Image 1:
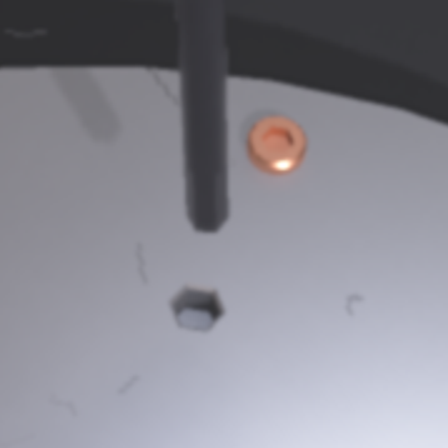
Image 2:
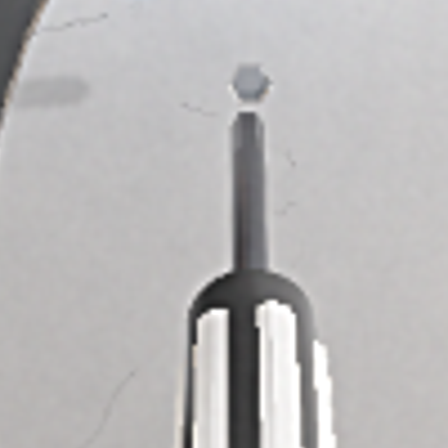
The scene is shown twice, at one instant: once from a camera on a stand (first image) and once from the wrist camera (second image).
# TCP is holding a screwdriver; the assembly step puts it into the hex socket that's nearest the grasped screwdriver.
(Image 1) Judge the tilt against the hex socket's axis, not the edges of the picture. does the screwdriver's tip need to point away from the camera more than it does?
no
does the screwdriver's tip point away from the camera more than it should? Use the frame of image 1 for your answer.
yes
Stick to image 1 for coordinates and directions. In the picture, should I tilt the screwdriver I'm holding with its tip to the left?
Yes
